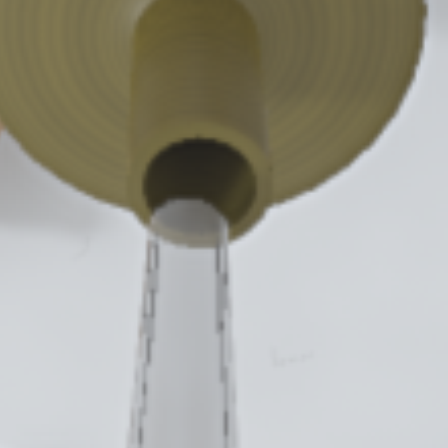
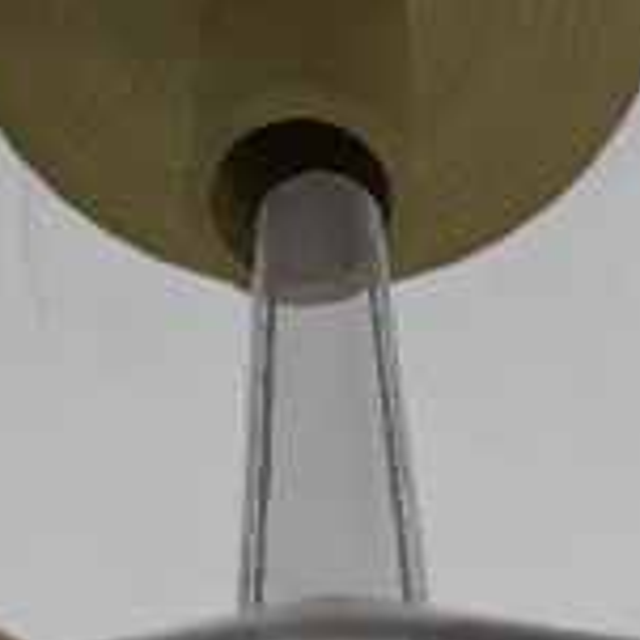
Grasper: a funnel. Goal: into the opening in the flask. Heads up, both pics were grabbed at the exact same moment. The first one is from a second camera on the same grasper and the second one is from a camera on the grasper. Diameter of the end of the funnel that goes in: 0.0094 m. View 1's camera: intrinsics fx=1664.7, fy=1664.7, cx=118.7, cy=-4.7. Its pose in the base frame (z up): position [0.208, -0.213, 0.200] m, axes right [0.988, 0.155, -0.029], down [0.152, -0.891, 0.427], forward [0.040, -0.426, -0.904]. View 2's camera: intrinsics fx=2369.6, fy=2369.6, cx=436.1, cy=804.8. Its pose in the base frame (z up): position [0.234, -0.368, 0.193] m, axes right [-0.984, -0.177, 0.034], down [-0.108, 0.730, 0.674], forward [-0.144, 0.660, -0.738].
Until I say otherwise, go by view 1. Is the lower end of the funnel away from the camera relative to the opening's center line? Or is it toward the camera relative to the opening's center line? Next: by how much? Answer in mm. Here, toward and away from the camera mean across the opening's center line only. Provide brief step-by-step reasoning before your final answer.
View 1: tip at (188, 231), opening at (199, 187)
View 2: tip at (319, 230), opening at (301, 203)
Let g be the gap along the axis, d the offset away from view 1's camera, and s the offset to the right in view 1
s ≈ -1.2 mm
In view 1 it looks 4.2 mm out along the axis: 0.53 g + 0.85 d + 0.01 s = 4.2
In view 2 it looks 1.5 mm out along the axis: 0.47 g - 0.88 d + 0.06 s = 1.5
Solving: g = 5.8 mm, d = 1.3 mm
Answer: 1.3 mm away
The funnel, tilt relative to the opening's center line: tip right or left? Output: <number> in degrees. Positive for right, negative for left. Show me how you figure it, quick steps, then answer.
Tip at (188, 231)
20 mm back along its center line: (185, 368)
If it were straight, that would be at (190, 363)
The difference has a component of 5.3 px left
At about 11.88 px/mm, that's 5.3 / 11.88 = 0.4 mm
Its tail end leans asin(0.4 / 20) = 1° that way, so its tip points right
Answer: 1
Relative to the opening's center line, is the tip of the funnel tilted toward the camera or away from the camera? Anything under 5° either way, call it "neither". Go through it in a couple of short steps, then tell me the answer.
Tip at (188, 231)
20 mm back along its center line: (185, 368)
If it were straight, that would be at (190, 363)
The difference has a component of 4.9 px away from the camera
At about 9.61 px/mm, that's 4.9 / 9.61 = 0.5 mm
Its tail end leans asin(0.5 / 20) = 1° that way, so its tip points toward the camera
Answer: neither
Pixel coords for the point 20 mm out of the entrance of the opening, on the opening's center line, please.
(203, 309)
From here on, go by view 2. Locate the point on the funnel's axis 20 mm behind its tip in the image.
(326, 408)
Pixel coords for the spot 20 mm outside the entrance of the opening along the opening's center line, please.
(298, 380)
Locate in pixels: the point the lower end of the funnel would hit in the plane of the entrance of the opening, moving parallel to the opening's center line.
(319, 183)
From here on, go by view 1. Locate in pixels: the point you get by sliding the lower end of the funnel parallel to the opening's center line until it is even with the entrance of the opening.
(187, 198)
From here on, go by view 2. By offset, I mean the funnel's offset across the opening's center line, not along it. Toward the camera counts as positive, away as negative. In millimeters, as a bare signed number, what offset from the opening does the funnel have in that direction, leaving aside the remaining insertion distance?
1.4
